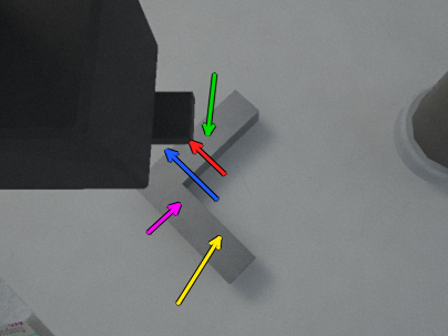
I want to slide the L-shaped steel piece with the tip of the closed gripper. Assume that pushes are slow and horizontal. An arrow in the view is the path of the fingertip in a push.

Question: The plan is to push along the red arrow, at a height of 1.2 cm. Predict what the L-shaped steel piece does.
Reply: It slides, and turns counterclockwise by about 15° (seen from above).
